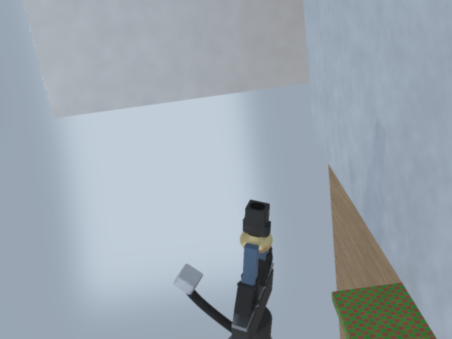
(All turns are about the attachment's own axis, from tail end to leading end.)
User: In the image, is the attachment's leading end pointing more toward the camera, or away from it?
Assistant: toward
